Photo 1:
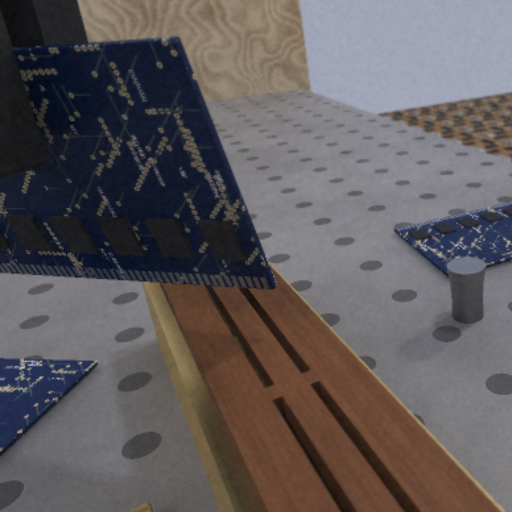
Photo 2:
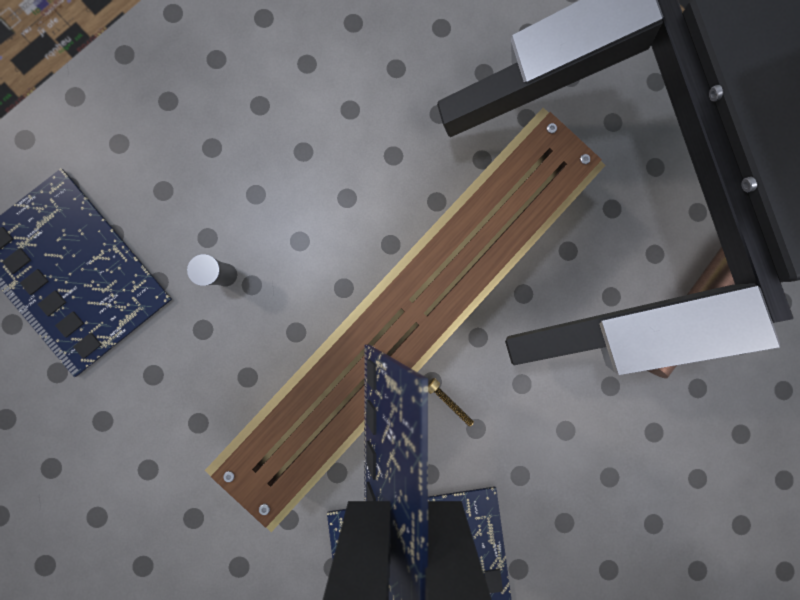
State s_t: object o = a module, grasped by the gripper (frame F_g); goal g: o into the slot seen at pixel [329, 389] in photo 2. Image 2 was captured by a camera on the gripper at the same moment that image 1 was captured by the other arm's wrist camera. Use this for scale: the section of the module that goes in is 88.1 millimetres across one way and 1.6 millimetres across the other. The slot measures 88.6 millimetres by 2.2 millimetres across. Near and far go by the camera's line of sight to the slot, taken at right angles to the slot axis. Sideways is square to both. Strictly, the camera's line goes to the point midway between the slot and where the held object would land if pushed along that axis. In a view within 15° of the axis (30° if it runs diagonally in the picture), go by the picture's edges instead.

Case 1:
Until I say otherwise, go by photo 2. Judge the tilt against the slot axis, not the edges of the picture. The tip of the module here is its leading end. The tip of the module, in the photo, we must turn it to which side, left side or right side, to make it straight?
right
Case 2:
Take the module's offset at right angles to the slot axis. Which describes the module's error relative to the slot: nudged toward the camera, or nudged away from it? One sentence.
It's nudged away from the camera.
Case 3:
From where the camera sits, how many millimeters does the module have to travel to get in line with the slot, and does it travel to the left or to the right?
23.4 mm, to the left
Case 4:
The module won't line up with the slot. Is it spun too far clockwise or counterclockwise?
It's spun 42.8° too far counterclockwise.
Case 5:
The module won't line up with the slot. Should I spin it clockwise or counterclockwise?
Spin it 42.8° clockwise.
